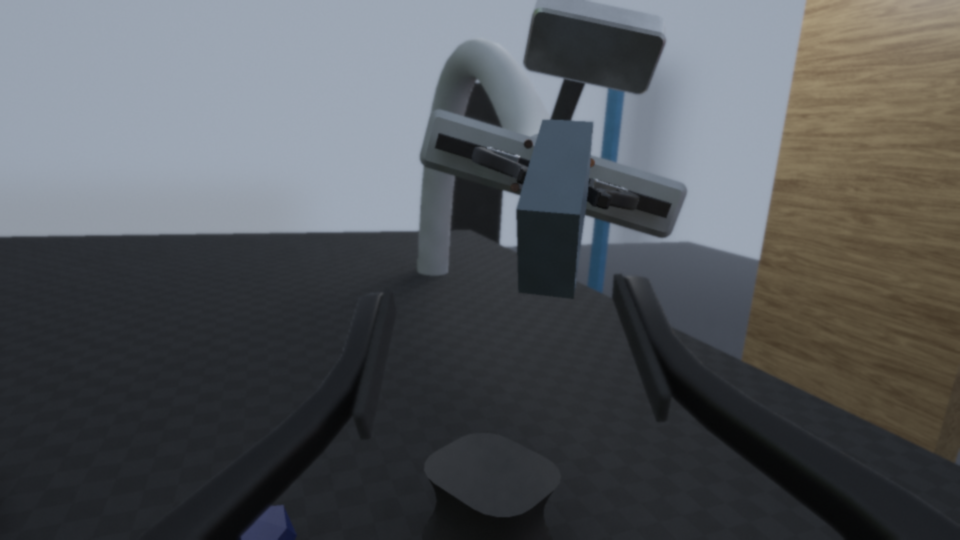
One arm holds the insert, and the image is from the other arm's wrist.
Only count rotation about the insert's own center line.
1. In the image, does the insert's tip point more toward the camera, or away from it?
Toward
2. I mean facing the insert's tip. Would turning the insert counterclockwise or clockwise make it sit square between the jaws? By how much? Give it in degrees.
Clockwise, 16°
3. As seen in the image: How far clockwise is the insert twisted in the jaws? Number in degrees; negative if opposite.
-16
